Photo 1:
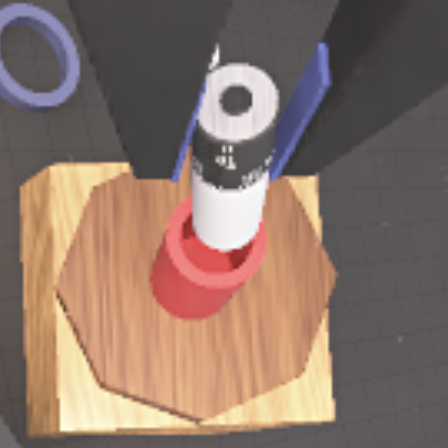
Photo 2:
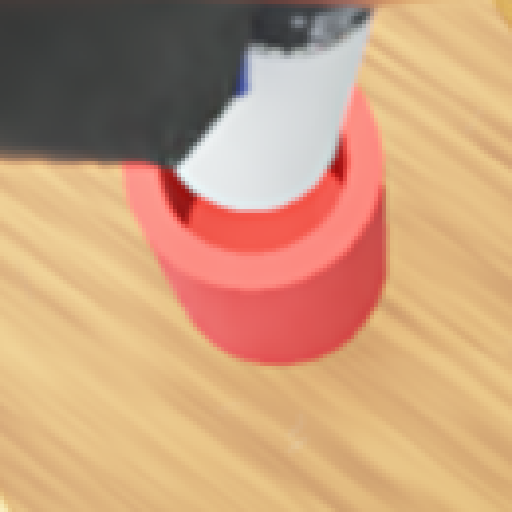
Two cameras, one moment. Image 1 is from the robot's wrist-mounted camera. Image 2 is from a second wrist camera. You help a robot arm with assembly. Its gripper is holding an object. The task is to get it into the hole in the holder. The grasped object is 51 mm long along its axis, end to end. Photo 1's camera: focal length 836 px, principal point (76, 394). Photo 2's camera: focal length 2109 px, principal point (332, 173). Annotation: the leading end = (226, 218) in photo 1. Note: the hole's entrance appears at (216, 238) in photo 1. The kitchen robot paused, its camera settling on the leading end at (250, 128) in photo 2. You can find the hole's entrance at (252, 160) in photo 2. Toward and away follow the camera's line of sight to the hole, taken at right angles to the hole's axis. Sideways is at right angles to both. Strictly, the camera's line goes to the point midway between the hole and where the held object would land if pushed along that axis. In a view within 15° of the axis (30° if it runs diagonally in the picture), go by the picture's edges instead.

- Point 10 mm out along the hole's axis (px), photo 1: (224, 225)
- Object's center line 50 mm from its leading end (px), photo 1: (235, 102)
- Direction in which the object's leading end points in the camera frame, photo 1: [0.14, 0.16, 0.98]
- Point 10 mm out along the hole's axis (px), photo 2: (243, 128)
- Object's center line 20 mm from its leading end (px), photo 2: (268, 31)
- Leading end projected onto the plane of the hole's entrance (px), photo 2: (260, 166)
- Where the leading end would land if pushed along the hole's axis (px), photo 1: (216, 234)
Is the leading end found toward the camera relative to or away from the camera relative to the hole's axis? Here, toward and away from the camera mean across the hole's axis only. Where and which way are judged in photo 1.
Away
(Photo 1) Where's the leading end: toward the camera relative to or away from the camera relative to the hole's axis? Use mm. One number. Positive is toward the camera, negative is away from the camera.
-0.7
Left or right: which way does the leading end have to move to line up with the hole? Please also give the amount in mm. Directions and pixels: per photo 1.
Right, 0.5 mm
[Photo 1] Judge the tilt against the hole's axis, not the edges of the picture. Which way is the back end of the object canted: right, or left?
It's canted left.
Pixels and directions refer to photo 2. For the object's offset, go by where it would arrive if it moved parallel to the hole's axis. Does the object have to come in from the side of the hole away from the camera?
No
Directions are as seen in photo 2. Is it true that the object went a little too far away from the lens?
No
